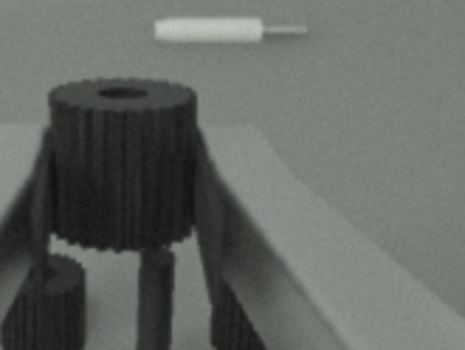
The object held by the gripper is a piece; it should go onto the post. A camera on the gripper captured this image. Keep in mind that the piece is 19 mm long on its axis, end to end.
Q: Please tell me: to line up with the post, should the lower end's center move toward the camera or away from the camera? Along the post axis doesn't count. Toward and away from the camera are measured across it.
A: Away

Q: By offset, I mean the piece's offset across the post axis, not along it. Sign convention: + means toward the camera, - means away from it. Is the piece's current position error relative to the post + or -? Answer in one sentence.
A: The error is +.

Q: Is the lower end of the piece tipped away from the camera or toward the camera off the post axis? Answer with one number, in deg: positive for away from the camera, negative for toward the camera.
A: -10

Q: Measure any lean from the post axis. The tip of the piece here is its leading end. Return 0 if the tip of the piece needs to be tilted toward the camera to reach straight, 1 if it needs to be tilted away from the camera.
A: 1

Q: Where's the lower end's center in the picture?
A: x=121, y=228

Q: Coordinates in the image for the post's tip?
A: x=157, y=256

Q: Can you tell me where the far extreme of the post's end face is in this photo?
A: x=157, y=246

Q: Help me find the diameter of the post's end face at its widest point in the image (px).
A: 36 px

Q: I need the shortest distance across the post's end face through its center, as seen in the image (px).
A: 18 px

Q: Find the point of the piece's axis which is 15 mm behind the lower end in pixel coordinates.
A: x=122, y=120

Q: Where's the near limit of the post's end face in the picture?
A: x=157, y=265

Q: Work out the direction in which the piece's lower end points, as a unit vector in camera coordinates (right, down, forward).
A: [0.00, 0.96, 0.29]

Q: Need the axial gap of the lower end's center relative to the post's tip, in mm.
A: 5.2 mm

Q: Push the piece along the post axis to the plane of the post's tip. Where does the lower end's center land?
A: x=120, y=261

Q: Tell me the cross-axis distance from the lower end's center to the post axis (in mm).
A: 5.4 mm

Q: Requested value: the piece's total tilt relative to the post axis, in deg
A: 10 degrees
